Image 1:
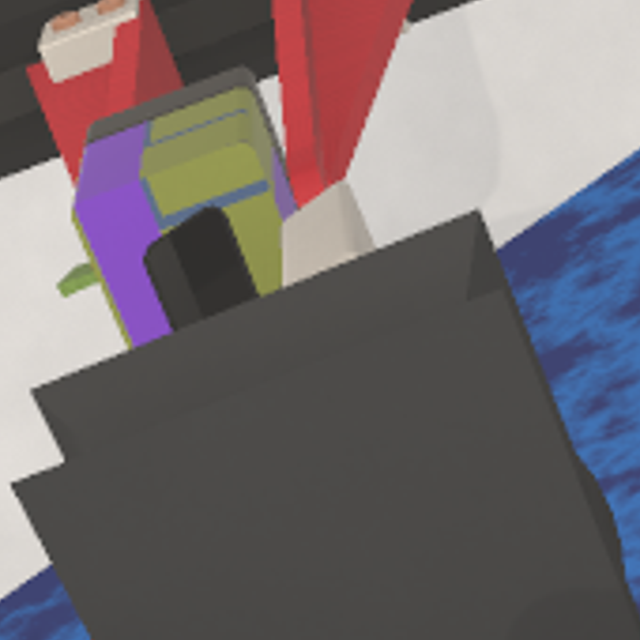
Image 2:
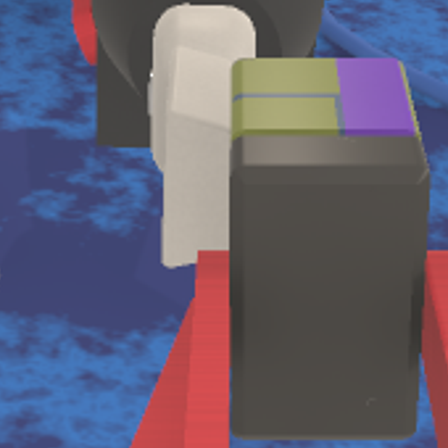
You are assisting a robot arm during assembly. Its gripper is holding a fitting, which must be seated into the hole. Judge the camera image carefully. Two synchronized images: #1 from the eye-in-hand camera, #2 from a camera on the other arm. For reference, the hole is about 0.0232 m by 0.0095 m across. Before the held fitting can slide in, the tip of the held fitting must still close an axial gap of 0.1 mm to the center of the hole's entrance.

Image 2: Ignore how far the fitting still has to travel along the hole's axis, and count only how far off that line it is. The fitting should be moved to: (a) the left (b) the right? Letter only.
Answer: b
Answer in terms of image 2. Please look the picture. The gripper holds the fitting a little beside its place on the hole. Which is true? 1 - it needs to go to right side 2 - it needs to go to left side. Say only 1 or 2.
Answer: 1
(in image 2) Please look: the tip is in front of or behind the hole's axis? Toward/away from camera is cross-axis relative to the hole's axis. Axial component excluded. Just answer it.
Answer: behind
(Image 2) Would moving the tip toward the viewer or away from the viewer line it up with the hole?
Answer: toward
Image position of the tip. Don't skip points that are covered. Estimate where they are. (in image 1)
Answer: (346, 281)
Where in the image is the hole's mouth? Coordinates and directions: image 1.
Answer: (216, 315)
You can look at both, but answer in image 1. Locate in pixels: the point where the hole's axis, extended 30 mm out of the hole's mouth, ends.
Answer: (213, 419)
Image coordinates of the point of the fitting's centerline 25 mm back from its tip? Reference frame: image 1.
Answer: (356, 364)
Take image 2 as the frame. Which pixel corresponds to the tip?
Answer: (197, 195)
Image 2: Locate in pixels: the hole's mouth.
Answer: (314, 185)
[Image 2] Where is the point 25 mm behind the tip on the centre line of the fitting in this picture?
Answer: (201, 119)
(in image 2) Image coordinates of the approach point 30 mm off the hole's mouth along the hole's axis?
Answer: (306, 97)
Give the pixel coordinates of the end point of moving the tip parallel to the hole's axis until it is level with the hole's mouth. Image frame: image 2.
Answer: (197, 195)
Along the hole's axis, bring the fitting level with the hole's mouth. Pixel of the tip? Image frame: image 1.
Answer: (346, 280)
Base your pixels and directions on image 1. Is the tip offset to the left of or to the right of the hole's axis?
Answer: right
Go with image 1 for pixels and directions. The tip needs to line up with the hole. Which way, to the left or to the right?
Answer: left
